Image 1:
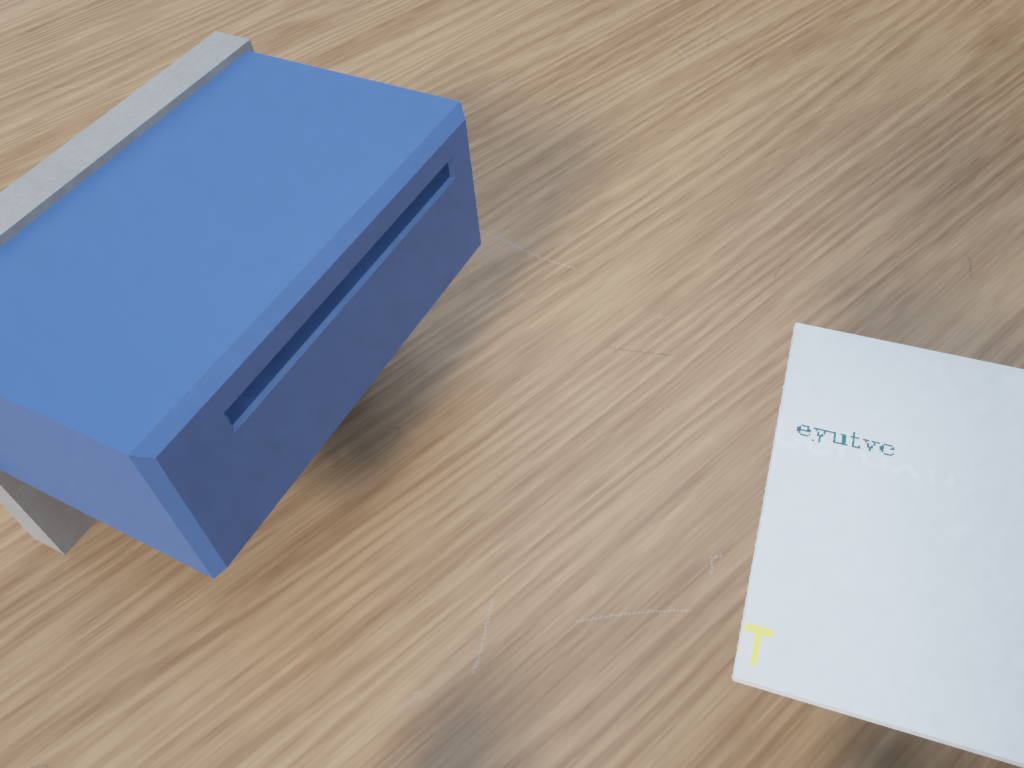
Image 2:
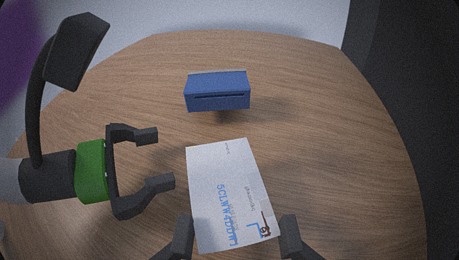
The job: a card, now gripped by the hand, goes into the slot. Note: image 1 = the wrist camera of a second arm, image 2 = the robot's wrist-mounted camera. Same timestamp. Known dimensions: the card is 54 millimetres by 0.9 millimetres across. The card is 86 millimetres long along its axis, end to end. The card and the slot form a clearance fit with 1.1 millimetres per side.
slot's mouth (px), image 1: (355, 280)
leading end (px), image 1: (767, 474)
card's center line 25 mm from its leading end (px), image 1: (985, 527)
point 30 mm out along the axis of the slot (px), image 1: (540, 342)
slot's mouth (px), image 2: (219, 96)
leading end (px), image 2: (216, 142)
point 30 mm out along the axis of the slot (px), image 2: (219, 113)
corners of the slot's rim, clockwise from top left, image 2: (194, 96), (244, 93), (244, 95), (195, 99)
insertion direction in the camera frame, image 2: [-0.06, -0.71, 0.70]
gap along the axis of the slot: 63 mm
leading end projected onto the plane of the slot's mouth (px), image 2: (216, 100)
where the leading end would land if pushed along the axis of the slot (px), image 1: (348, 324)
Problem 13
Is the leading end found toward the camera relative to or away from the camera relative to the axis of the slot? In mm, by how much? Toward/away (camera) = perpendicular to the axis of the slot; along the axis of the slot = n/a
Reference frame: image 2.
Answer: away, 6 mm
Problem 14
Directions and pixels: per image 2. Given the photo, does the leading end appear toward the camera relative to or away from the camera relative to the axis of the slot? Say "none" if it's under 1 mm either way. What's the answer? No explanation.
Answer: away
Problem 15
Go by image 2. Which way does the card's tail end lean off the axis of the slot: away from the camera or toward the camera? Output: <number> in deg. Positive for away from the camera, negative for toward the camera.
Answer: 2
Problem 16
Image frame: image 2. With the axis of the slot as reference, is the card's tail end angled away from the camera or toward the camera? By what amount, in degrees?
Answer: away, 2°
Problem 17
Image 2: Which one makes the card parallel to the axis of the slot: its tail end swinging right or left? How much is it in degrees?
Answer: left, 9°
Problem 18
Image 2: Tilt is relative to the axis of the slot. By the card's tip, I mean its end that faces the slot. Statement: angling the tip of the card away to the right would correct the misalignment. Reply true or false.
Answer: true
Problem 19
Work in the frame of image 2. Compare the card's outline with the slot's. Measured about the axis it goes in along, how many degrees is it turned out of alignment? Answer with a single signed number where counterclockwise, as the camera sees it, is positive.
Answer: -2 degrees
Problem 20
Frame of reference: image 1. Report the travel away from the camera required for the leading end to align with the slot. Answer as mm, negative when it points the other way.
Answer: -2
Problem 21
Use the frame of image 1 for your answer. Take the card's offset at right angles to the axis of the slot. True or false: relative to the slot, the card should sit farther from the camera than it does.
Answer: False
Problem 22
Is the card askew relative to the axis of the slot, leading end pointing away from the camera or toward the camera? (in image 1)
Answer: toward
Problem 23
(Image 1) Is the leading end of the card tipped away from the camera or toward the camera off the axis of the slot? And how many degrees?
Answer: toward, 7°
